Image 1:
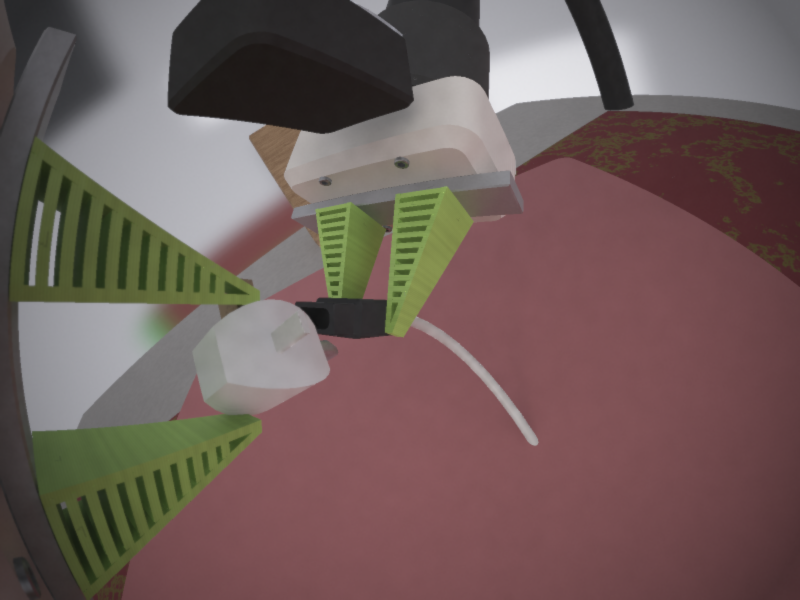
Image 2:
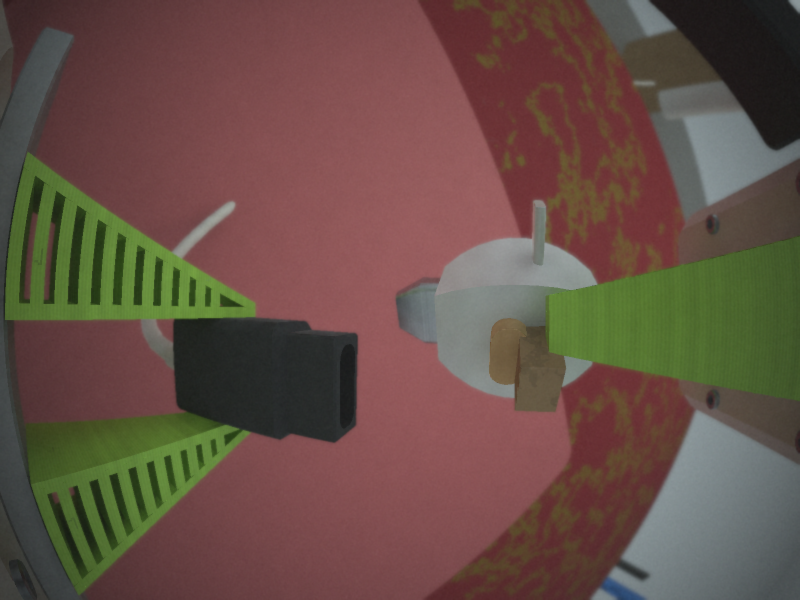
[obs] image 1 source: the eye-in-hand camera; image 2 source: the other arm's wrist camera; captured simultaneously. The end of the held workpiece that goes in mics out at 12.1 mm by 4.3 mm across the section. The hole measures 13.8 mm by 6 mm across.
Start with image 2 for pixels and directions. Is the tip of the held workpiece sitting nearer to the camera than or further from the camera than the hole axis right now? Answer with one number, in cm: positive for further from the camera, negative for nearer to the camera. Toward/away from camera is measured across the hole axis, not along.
+0.69

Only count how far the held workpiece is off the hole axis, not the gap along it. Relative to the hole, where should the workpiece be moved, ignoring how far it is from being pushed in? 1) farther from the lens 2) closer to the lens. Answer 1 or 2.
2

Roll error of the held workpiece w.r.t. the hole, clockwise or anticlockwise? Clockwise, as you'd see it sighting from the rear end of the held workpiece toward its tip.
Anticlockwise

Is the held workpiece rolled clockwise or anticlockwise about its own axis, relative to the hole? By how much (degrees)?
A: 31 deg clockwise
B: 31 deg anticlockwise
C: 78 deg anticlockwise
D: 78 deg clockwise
B

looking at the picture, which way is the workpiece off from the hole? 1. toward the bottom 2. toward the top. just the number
2

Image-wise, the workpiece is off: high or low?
High

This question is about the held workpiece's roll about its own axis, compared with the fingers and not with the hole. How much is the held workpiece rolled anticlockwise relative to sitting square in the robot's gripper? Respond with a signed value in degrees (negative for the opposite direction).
+31

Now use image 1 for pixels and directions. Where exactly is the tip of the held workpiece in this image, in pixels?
x=328, y=355

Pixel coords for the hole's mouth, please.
x=312, y=317

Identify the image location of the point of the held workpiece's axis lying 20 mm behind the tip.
x=264, y=361

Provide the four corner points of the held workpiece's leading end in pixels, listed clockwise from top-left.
x=318, y=355, x=335, y=344, x=339, y=354, x=321, y=364

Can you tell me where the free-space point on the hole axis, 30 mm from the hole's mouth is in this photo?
x=220, y=319

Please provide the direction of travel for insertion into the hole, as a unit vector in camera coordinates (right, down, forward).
[0.54, 0.02, 0.84]

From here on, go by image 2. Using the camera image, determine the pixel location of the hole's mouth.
x=347, y=386

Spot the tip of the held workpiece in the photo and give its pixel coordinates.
x=399, y=310

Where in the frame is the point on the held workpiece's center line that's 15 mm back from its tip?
x=484, y=313

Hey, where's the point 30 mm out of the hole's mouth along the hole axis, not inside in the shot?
x=539, y=401

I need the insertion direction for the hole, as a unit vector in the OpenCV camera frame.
[-0.97, -0.03, 0.26]

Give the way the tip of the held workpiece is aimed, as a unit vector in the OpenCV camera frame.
[-0.96, -0.03, 0.28]

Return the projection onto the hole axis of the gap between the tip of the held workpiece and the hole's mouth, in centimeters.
0.59

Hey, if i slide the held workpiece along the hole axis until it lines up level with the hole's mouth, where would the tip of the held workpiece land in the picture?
x=368, y=308

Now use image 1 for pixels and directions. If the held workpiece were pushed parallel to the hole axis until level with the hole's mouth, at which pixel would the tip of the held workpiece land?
x=343, y=352
